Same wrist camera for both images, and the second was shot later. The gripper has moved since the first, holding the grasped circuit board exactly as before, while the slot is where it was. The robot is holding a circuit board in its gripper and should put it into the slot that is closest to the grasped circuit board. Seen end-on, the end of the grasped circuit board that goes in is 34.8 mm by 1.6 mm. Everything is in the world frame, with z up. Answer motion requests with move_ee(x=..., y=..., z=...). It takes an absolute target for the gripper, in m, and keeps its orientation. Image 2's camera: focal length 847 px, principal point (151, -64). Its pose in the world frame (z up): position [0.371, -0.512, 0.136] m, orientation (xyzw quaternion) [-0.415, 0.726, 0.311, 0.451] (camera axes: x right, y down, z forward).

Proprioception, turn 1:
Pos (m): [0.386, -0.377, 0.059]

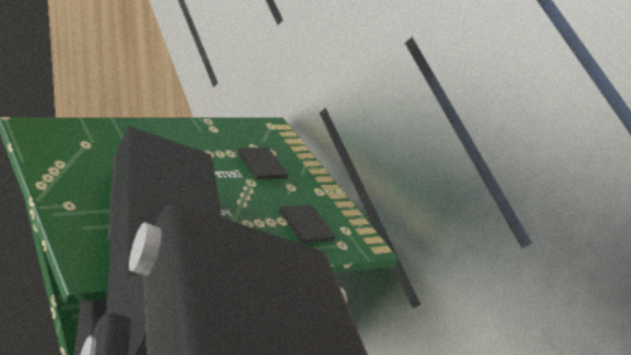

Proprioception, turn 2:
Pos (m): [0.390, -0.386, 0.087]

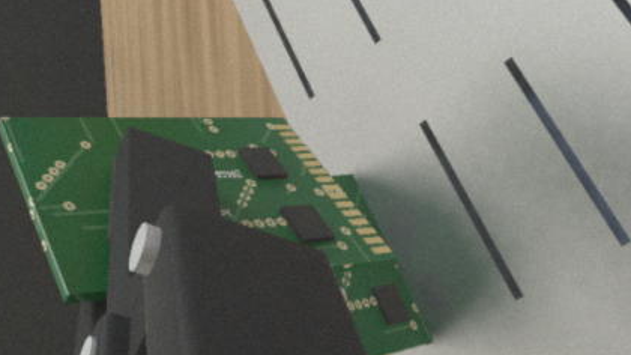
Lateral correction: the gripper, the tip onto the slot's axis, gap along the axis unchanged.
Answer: move_ee(x=0.384, y=-0.388, z=0.087)
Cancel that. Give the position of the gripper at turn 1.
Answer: [0.386, -0.377, 0.059]
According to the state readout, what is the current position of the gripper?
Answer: [0.390, -0.386, 0.087]
